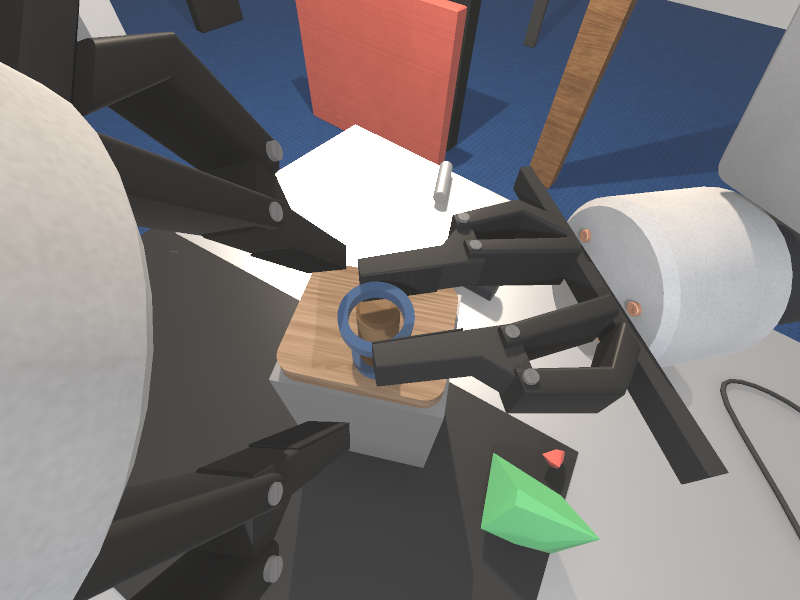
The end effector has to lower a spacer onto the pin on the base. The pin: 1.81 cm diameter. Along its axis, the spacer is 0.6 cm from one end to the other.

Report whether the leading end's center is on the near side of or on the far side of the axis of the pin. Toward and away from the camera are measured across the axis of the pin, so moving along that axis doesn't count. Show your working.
Leading end at (376, 322), pin at (378, 308)
Gap along the axis ≈ 11.7 mm
Pushed straight on, it lands at (376, 338)
Its miss has a component of 30.1 px to the near side
Scale that way ≈ 2.19 px/mm
Offset = 30.1 / 2.19 = 13.7 mm
So: near side
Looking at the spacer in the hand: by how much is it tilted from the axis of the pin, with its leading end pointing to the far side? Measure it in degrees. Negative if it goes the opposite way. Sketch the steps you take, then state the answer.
If it were straight, the spacer would be seen about 32° from end-on
It's seen about 23° from end-on
Its top leans 32 - 23 = 9° to the near side, so its leading end points to the far side
So: 9
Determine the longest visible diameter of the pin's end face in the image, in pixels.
37
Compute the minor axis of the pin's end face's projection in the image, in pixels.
30
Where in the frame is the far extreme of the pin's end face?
(377, 293)
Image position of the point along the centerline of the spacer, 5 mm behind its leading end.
(376, 316)
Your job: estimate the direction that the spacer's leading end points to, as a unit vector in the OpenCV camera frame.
[-0.06, 0.45, 0.89]
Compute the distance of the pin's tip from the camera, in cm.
14.9 cm
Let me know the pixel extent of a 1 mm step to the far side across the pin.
2.1
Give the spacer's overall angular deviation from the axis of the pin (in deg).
9
